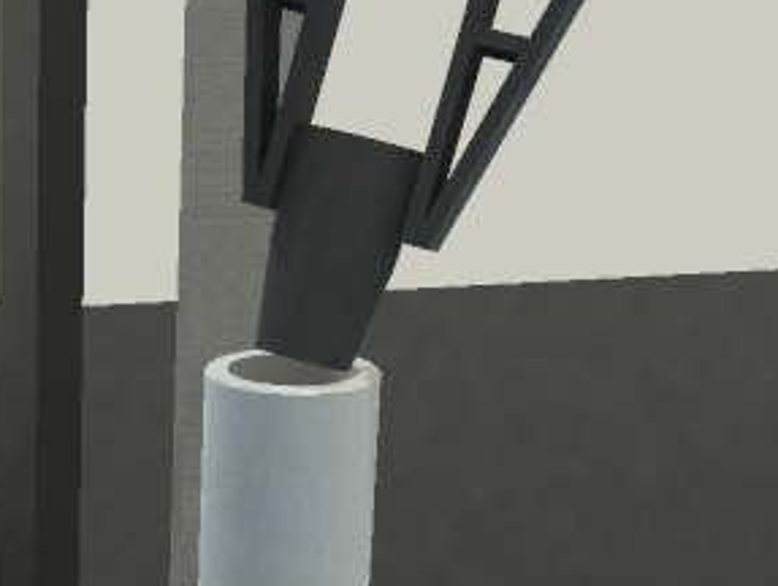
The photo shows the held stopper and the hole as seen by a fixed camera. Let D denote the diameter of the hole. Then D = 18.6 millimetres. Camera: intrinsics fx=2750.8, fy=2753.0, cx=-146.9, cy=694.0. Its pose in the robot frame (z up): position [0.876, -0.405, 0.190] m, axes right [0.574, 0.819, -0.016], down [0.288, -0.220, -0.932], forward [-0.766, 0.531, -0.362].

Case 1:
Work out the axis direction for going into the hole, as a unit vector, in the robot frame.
[0.00, 0.00, -1.00]
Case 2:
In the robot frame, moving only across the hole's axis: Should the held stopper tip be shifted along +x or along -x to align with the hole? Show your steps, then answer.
Move right ≈ -1.2 mm, along [0.70, 0.72, 0.00]
Move to the far side ≈ 3.3 mm, along [-0.72, 0.70, 0.00]
x: -1.2 × 0.7 + 3.3 × -0.72 = -3.2 mm
So: -x
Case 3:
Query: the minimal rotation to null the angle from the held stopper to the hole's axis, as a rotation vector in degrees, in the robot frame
[18, -1, 0]
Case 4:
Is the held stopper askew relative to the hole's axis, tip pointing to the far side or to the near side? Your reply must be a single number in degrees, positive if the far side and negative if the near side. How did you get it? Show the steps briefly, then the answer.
If it were straight, the held stopper would be seen about 76° from end-on
It's seen about 88° from end-on
Its tail end leans 88 - 76 = 12° to the far side, so its tip points to the near side
So: -12
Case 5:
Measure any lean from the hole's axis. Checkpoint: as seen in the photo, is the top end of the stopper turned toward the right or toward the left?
right
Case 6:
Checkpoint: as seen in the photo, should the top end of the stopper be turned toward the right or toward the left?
left
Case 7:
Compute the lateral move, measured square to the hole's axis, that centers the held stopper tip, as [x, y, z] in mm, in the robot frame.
[-3.2, 1.4, 0.0]
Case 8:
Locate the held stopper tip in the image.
(301, 359)
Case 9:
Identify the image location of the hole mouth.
(292, 369)
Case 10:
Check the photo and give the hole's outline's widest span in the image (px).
131 px
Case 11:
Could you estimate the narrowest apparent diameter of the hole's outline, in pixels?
33 px
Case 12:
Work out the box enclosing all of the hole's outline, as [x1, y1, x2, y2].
[227, 353, 358, 386]
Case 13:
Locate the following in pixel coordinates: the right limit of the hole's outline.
(358, 370)
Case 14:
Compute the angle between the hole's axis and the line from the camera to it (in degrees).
76 deg
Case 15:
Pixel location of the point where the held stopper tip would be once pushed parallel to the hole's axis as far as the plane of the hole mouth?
(301, 375)
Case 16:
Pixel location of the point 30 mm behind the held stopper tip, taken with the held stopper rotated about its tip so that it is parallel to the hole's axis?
(311, 145)
